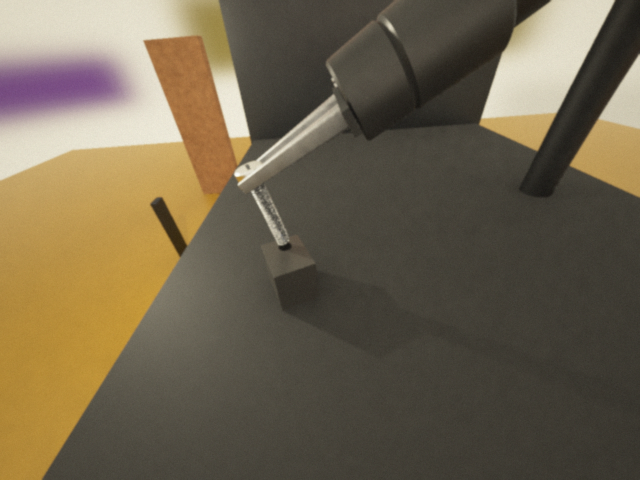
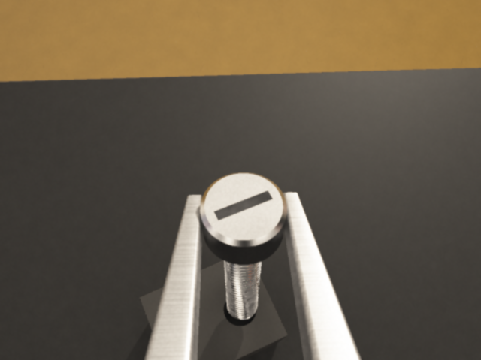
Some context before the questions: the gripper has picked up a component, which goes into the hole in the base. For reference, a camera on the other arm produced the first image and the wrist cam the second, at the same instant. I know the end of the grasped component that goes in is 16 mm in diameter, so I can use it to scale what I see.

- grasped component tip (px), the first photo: [283, 241]
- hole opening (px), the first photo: [285, 246]
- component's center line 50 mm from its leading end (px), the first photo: [267, 207]
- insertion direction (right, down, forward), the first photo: [0.07, 0.77, 0.63]
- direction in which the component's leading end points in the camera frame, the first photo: [0.28, 0.74, 0.62]
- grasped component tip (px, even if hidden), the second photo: [242, 305]
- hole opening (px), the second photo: [240, 309]
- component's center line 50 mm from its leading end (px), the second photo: [242, 264]
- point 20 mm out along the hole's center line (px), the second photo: [240, 303]
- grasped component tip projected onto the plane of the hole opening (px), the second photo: [241, 307]
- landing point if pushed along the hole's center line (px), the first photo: [284, 246]
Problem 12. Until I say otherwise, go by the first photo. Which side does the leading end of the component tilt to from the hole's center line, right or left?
right
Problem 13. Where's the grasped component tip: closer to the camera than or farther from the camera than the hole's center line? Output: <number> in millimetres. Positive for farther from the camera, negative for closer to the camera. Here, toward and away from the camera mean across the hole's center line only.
+1
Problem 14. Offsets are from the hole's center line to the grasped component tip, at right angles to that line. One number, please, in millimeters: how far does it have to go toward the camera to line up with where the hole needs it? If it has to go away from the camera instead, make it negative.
+1 mm
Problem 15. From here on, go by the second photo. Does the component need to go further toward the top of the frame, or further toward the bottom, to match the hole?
Further toward the bottom
